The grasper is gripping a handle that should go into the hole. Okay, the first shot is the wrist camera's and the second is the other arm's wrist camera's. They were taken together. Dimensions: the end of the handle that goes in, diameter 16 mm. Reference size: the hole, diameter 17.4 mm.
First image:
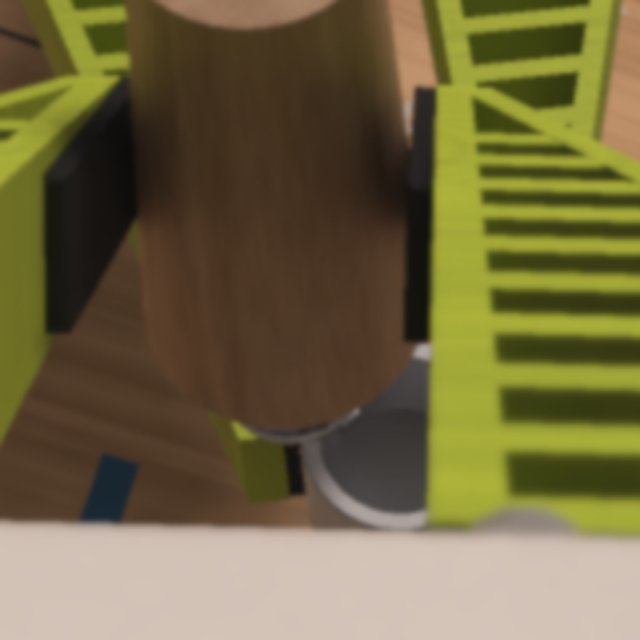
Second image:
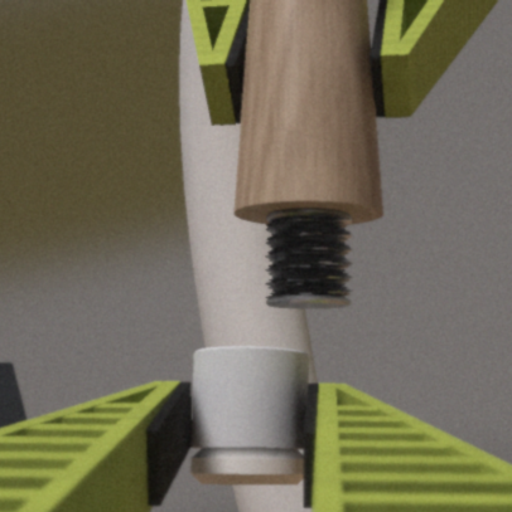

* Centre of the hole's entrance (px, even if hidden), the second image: (251, 353)
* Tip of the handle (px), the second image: (308, 305)
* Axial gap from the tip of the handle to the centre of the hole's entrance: 8.2 mm
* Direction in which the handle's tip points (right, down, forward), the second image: [0.00, 1.00, -0.02]
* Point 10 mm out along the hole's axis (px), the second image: (253, 299)

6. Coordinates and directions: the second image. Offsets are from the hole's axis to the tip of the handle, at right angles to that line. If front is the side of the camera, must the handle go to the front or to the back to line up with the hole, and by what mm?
To the back, 5.0 mm.

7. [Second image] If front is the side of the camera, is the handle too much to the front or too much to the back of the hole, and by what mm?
Too much to the front, 5.0 mm.

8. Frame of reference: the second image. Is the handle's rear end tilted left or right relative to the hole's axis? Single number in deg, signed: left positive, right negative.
1
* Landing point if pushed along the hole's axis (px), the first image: (297, 404)

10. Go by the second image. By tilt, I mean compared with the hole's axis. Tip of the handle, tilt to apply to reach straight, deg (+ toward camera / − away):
5°

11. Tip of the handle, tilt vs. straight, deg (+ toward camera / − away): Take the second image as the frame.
-5°
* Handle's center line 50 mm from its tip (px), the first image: (267, 102)
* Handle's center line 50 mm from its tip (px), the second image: (308, 31)
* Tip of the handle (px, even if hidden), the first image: (294, 376)
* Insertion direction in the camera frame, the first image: [-0.02, 0.51, 0.86]
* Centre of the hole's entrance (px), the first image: (400, 433)
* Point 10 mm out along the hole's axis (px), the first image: (400, 399)
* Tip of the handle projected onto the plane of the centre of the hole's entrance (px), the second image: (308, 350)
